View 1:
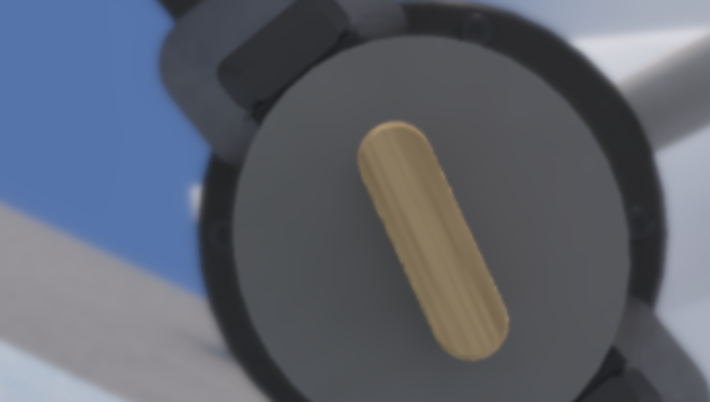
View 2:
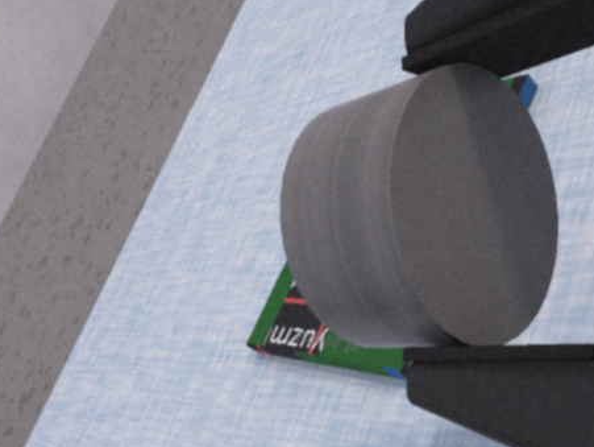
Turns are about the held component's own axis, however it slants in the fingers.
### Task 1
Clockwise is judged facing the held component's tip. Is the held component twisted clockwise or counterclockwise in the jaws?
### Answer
Clockwise
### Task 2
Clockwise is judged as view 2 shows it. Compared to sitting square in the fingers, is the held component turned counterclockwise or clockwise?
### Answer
Counterclockwise
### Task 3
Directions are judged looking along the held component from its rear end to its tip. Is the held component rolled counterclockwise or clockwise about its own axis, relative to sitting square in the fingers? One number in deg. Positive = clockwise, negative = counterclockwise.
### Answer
-15
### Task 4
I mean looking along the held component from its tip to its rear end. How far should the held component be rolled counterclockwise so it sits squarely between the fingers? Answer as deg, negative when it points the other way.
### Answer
15
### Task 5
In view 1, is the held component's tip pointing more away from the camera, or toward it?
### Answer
Toward
